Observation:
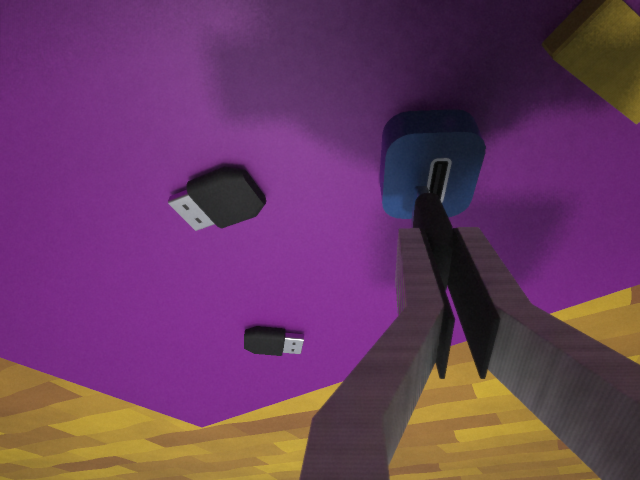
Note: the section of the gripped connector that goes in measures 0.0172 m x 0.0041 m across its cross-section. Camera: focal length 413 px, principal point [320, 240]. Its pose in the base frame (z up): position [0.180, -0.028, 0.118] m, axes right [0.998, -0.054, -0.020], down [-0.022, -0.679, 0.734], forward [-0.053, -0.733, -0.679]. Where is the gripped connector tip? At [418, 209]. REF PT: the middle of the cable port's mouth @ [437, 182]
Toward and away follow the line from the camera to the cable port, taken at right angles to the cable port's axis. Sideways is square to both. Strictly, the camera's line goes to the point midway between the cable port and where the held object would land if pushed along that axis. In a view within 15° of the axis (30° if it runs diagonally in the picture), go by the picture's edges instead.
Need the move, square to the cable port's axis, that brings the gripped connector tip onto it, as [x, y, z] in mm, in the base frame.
[6.4, 4.7, 0.0]
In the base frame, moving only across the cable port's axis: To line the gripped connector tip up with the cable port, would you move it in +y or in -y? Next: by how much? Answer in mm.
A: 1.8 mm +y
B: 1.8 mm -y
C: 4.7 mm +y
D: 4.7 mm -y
C
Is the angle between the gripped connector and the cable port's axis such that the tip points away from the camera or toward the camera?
Away
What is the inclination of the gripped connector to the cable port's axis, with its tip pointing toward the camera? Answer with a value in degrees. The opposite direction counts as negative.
-14
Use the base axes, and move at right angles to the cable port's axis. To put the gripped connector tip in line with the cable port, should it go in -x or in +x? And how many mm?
+x, 6.4 mm
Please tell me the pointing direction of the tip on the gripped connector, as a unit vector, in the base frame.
[0.00, -0.25, -0.97]
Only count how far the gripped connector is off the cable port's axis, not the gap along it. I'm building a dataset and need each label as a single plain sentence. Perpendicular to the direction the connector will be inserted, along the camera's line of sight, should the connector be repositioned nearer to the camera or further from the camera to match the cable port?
It should be repositioned nearer to the camera.
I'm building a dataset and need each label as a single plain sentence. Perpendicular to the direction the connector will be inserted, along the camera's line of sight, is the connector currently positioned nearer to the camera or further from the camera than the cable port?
It is positioned further from the camera.
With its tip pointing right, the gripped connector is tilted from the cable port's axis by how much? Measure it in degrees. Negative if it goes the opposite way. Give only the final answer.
-4
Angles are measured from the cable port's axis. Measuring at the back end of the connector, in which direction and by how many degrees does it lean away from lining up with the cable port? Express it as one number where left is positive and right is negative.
-4°
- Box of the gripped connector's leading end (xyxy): [410, 185, 427, 232]
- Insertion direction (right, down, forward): [0.02, -0.73, 0.68]
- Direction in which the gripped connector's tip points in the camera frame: [0.04, -0.54, 0.84]
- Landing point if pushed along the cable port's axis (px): [415, 194]
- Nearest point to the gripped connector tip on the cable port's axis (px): [441, 198]
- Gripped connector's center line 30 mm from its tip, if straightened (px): [434, 285]
